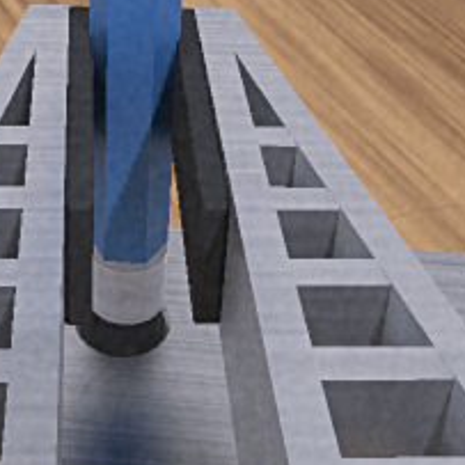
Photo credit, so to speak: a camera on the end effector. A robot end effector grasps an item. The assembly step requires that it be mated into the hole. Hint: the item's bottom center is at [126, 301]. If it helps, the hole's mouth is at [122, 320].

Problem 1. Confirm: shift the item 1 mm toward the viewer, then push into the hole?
Yes. It's already straight, so go ahead.
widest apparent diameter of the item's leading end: 60 px
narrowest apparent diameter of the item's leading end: 43 px
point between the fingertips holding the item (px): [130, 58]
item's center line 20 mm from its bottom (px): [130, 177]
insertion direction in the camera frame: [-0.04, 0.79, 0.61]
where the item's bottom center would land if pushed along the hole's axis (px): [125, 317]
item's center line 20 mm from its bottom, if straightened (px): [131, 177]
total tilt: 0°
